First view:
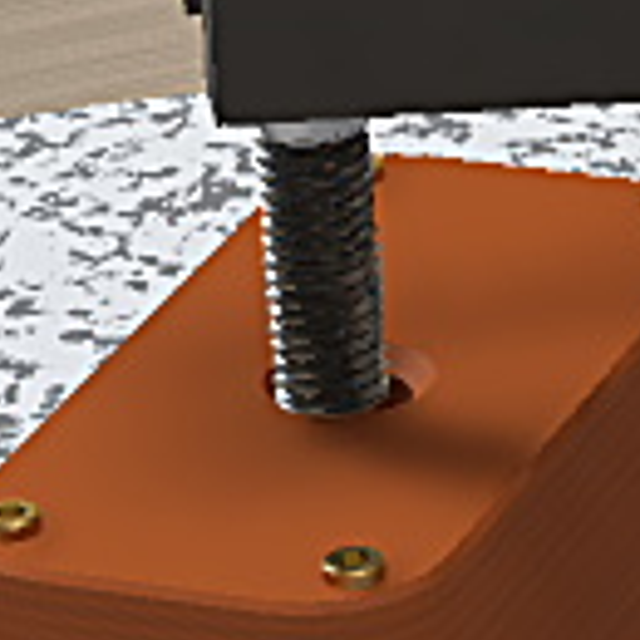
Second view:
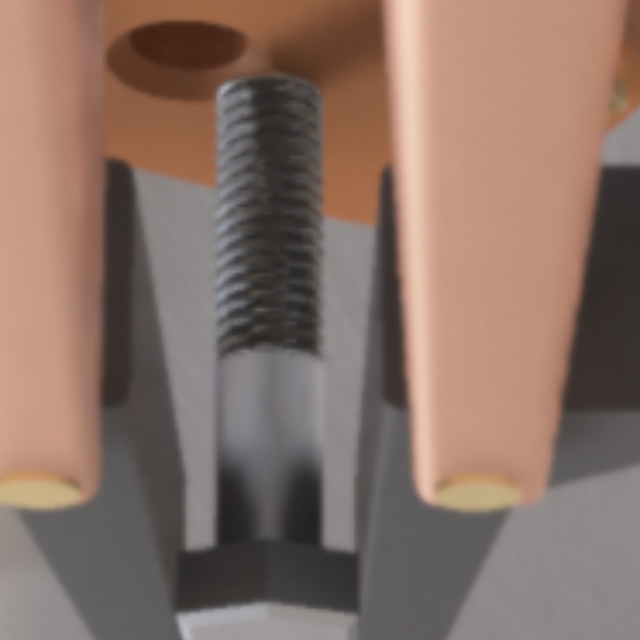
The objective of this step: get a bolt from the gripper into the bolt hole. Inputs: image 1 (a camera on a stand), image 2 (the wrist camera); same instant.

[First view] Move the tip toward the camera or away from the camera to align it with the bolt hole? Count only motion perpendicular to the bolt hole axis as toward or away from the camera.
Away
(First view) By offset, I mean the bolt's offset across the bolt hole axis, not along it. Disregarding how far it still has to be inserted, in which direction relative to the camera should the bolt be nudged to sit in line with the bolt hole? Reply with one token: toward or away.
away
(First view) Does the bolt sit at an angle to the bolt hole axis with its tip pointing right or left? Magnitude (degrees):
0 deg
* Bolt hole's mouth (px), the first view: (349, 377)
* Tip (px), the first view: (332, 397)
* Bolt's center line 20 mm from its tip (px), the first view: (311, 130)
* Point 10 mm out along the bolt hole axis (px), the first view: (340, 246)
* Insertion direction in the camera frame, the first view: [0.03, 0.87, 0.50]
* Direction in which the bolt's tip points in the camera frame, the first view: [0.03, 0.87, 0.50]
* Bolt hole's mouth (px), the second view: (188, 62)
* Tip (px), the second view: (270, 94)
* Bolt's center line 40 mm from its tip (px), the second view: (268, 632)
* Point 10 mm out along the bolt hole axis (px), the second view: (187, 194)
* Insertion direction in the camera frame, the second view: [-0.01, -0.99, 0.16]
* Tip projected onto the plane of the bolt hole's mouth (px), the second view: (270, 75)
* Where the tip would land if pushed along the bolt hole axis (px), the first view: (333, 416)
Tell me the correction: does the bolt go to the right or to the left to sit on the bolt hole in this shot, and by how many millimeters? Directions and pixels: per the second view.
To the left, 5.9 millimeters
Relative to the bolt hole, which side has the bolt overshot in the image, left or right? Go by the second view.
Right
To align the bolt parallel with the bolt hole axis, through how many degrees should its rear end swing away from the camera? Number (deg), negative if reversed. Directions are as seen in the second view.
0
